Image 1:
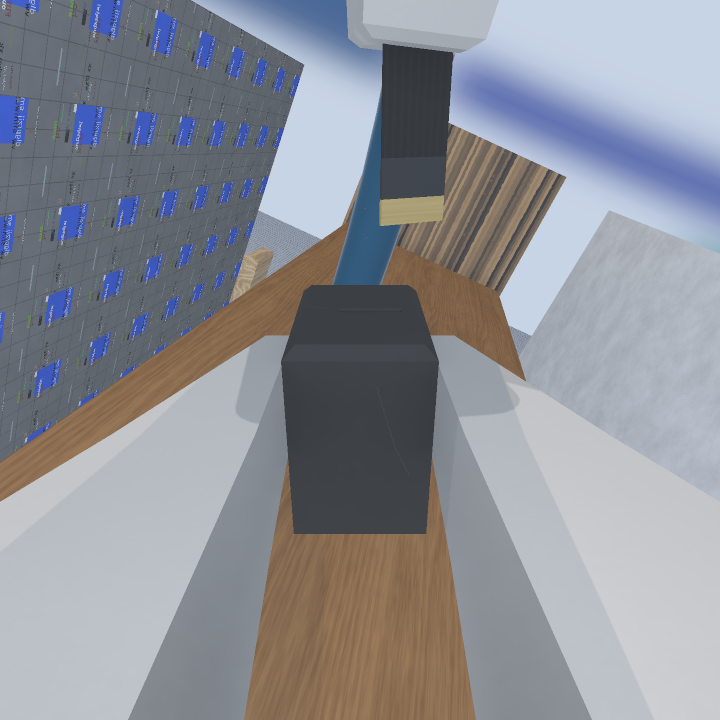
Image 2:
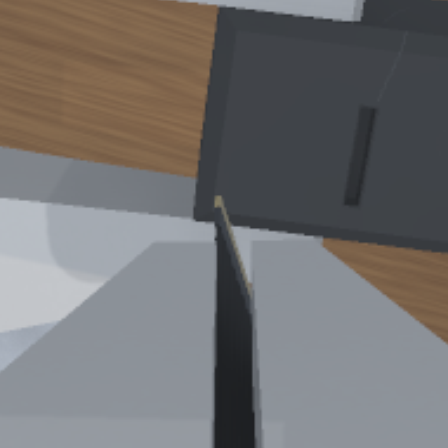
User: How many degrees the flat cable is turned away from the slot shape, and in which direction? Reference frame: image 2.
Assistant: 25° counterclockwise

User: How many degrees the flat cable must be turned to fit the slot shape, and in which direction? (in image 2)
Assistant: 25° clockwise

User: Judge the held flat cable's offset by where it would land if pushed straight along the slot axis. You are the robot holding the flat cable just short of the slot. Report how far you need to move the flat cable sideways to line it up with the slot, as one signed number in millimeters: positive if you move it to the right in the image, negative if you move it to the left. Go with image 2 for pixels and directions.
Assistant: +16.3 mm

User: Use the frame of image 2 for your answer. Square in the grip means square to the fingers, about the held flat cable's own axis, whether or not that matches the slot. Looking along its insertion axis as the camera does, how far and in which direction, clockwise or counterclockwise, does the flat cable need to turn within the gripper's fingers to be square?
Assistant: It needs to turn 16° clockwise in the fingers.

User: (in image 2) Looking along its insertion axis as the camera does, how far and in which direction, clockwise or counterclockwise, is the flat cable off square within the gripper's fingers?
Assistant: It's 16° counterclockwise off square in the fingers.

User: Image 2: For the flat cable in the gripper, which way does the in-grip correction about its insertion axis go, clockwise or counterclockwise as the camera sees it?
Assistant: clockwise

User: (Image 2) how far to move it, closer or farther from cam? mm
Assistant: closer, 1.1 mm

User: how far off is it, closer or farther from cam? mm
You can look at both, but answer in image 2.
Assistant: farther, 1.1 mm

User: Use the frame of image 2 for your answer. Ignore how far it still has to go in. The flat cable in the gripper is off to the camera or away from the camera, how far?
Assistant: Away from the camera, 1.1 mm.
